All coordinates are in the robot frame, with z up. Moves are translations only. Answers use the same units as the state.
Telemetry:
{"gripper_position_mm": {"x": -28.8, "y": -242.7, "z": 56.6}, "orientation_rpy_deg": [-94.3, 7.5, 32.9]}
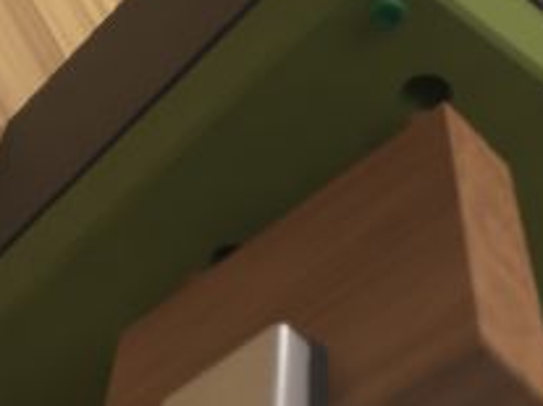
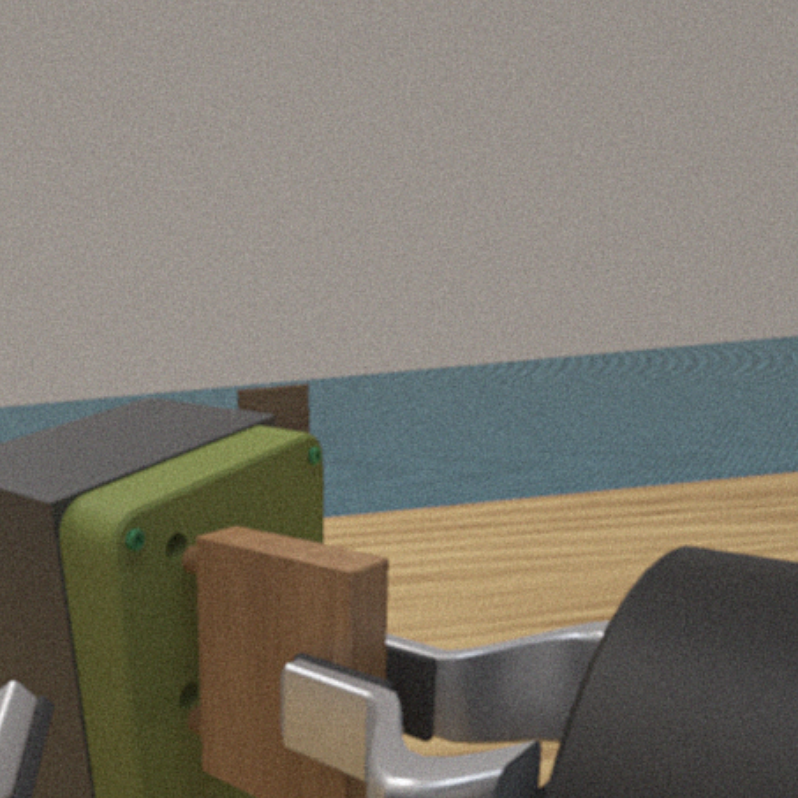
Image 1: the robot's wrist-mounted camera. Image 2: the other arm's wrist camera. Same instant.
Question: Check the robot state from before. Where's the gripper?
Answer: {"x": -28.8, "y": -242.7, "z": 56.6}
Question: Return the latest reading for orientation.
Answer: [-94.3, 7.5, 32.9]
